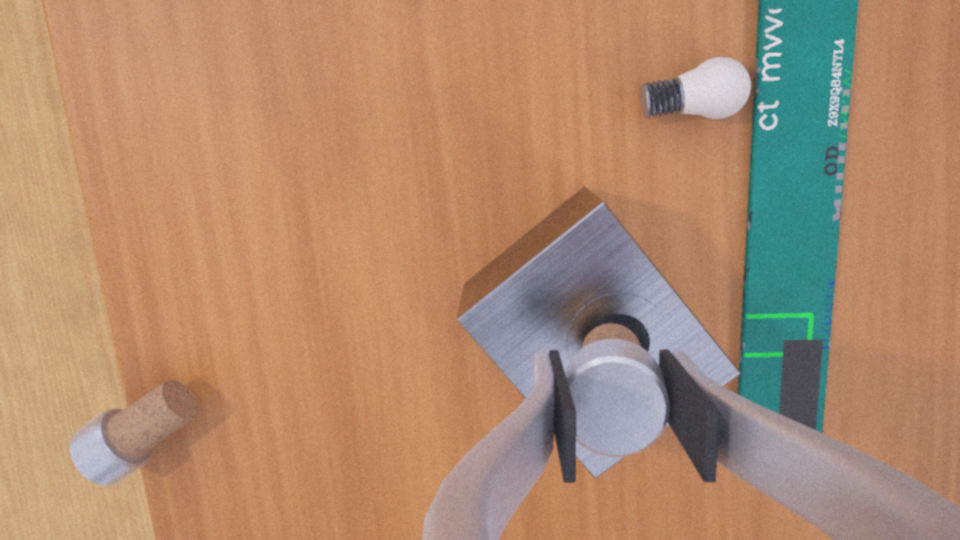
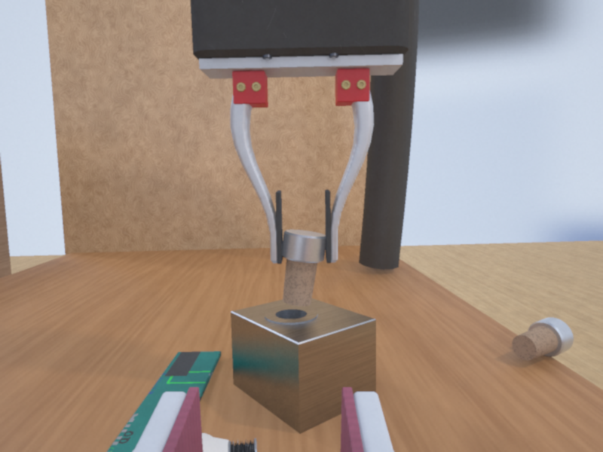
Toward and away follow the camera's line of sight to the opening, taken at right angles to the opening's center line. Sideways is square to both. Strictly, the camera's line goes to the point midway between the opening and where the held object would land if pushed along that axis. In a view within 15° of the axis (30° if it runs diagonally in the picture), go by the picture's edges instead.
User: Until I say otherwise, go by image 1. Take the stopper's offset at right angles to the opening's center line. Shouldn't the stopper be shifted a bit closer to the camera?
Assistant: No
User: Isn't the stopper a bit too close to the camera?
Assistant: Yes
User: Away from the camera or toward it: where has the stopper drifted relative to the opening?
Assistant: Toward it
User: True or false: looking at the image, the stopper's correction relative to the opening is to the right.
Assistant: True
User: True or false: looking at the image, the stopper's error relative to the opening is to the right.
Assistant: False
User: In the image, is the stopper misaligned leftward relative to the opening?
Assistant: Yes
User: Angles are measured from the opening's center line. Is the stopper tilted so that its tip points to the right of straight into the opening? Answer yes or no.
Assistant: yes
